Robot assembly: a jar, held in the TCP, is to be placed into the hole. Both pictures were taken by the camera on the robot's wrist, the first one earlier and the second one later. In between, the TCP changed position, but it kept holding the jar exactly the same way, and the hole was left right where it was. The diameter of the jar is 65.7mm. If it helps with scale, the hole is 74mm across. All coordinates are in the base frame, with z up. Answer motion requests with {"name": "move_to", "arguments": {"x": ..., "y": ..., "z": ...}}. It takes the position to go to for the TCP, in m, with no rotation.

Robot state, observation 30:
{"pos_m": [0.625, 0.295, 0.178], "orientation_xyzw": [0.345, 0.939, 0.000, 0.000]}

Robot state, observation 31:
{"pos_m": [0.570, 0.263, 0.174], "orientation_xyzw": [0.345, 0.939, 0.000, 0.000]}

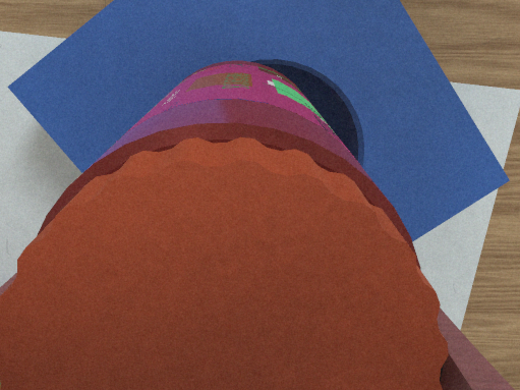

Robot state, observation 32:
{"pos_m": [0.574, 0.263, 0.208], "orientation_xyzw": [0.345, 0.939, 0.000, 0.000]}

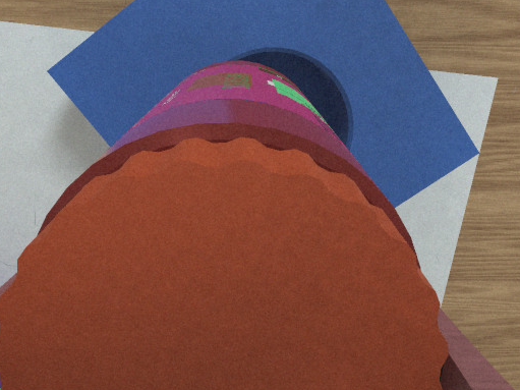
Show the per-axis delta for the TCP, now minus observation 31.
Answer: [0.004, 0.000, 0.034]
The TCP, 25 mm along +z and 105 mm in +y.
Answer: {"name": "move_to", "arguments": {"x": 0.574, "y": 0.368, "z": 0.233}}
